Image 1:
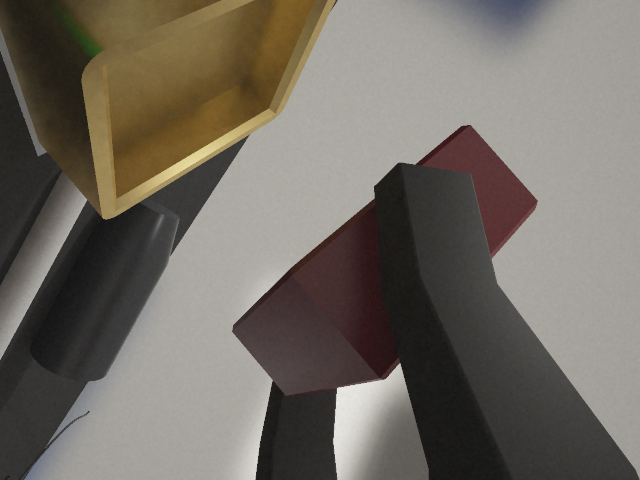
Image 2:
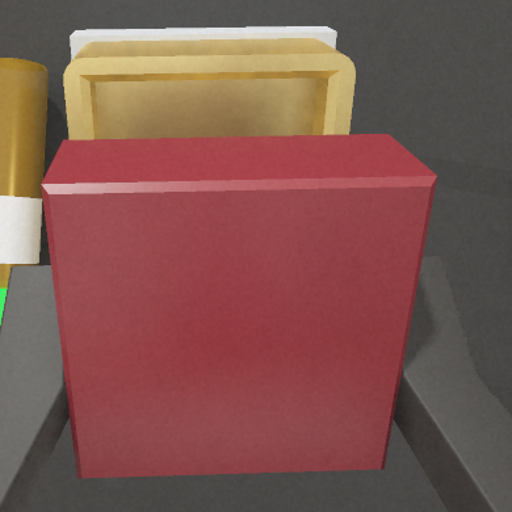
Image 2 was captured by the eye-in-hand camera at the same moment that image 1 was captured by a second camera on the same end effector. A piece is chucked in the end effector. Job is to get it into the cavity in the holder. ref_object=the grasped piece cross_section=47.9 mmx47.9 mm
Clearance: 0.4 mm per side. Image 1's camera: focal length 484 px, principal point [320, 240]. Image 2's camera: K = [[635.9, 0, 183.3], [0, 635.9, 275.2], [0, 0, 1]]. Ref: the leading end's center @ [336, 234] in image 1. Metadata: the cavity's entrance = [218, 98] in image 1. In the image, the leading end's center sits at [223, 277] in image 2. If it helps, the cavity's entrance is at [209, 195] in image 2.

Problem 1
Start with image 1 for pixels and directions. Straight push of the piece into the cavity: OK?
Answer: Yes. It's lined up and straight, so push it straight in.
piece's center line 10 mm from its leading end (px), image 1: [368, 270]
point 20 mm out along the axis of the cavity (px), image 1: [279, 169]
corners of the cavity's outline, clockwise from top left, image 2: [88, 83], [330, 79], [311, 290], [105, 295]
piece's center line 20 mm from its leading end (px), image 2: [235, 345]
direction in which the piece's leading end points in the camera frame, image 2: [-0.03, -0.47, 0.88]
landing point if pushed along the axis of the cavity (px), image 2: [208, 195]
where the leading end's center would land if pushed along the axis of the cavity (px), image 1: [218, 98]
